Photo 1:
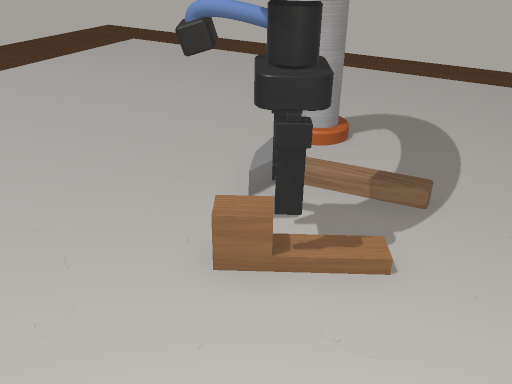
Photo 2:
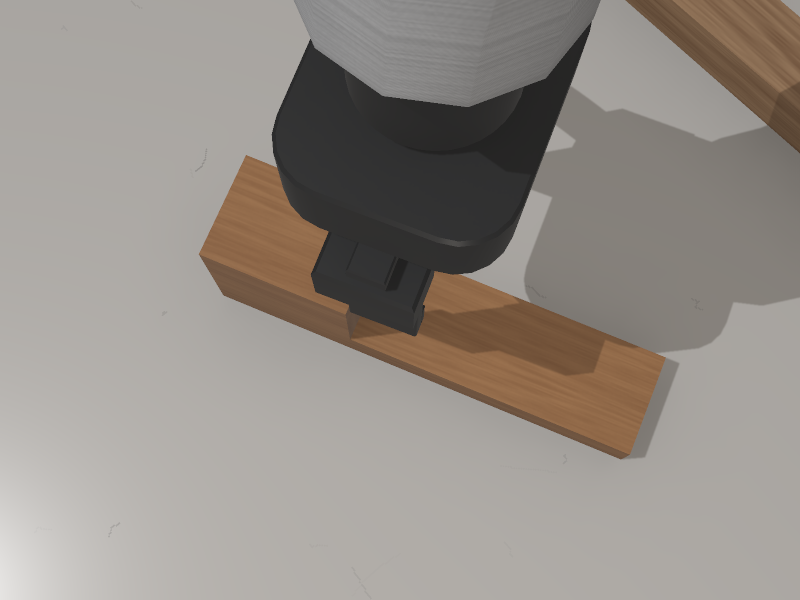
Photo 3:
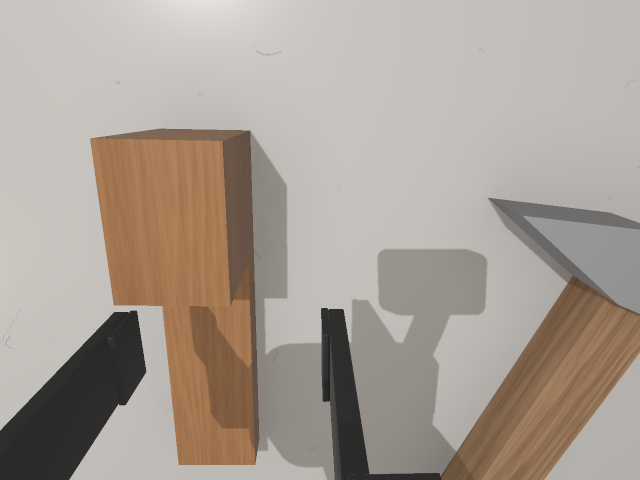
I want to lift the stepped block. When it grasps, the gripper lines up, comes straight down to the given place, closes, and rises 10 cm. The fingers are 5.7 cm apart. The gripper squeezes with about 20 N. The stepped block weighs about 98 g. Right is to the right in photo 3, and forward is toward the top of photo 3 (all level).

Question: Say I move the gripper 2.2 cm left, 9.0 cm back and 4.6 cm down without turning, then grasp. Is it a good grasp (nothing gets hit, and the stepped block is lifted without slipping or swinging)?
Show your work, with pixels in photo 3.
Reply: Open fingertips: [157, 454] and [274, 452]
Their height above the table: 1.1 cm
Way in: clear.
The fingers overlap it by 0.5 cm from their tips.
Width at the pads: 3.6 cm
Once gripped, the pads press on it head-on.
Weight: about 98 g
Center of mass: [201, 273], 9.5 cm horizontally from the middle of where it's gripped
The pads can hold that.
Answer: Yes.
